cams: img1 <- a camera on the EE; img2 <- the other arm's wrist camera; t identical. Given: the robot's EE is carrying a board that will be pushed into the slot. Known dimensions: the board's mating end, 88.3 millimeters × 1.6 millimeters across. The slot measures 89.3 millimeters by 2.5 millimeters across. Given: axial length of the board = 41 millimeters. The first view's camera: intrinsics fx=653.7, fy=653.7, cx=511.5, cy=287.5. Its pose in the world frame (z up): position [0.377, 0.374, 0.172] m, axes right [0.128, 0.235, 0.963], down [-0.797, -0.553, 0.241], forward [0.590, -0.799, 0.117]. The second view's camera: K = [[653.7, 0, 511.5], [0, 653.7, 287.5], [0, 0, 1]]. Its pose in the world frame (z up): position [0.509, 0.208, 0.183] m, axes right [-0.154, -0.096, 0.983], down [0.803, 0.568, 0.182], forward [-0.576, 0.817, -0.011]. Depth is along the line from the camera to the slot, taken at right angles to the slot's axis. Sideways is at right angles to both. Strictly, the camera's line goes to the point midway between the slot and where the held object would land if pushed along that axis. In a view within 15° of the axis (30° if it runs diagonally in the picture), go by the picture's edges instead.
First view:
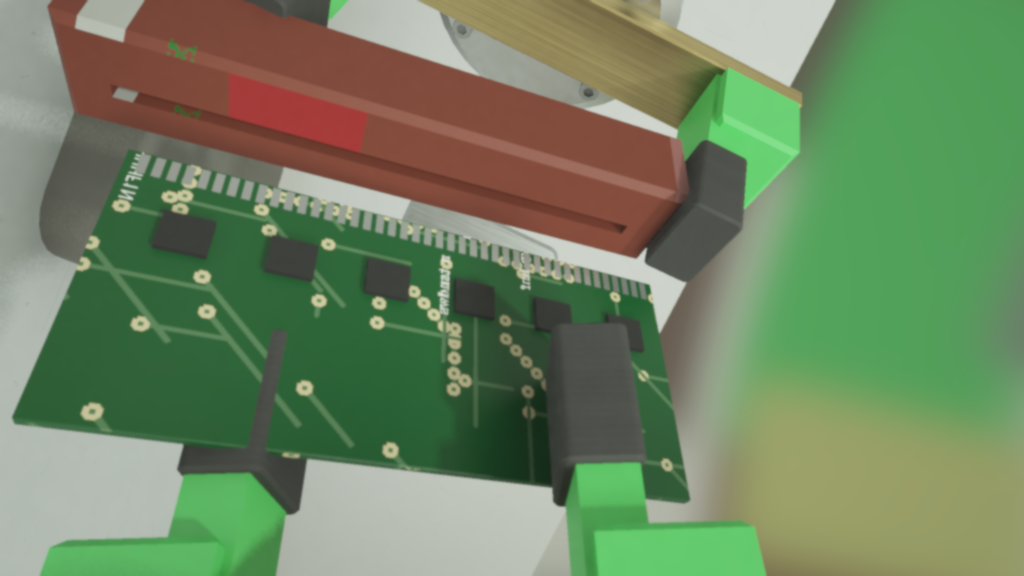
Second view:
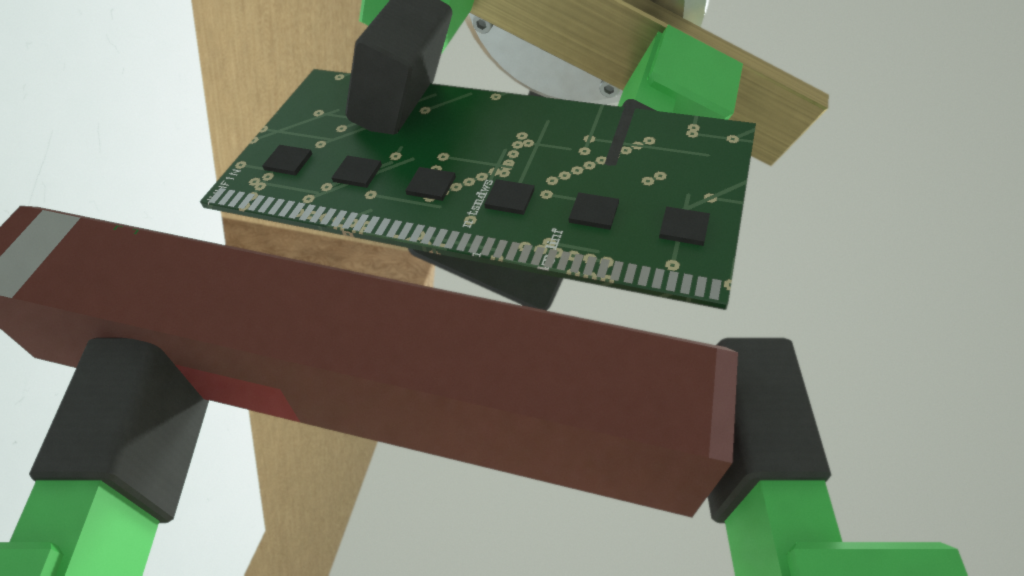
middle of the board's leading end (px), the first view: (426,228)
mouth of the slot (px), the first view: (392,167)
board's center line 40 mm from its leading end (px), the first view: (412,462)
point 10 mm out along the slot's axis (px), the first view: (384,210)
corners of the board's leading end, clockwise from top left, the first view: (145,152), (640,281), (635,285), (145,159)
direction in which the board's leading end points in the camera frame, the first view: [-0.03, -0.82, 0.57]
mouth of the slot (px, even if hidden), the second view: (363,300)
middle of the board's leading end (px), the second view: (434,250)
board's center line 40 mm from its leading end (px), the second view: (513,99)
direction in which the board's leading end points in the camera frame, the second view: [-0.31, 0.76, -0.58]
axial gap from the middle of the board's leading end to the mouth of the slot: 11 mm
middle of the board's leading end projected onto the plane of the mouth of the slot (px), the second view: (410,309)
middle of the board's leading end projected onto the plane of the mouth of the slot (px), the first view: (433,179)
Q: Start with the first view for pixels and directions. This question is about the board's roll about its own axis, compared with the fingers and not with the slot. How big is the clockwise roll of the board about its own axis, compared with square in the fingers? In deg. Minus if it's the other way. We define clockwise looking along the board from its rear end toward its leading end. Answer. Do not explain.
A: 24
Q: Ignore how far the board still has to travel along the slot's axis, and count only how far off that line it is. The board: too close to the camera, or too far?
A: Too far
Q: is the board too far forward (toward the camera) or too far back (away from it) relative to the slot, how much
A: too far back, 1 mm
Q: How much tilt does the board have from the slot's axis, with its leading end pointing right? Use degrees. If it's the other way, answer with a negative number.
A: -4
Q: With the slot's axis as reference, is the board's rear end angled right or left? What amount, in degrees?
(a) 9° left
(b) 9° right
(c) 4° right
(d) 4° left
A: c
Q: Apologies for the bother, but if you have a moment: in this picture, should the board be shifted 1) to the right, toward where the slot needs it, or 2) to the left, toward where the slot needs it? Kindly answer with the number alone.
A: 2
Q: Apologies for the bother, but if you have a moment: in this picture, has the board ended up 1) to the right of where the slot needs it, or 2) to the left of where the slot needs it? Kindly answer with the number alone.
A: 1
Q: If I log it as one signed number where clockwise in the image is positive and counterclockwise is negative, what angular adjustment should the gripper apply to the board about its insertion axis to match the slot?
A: -5°
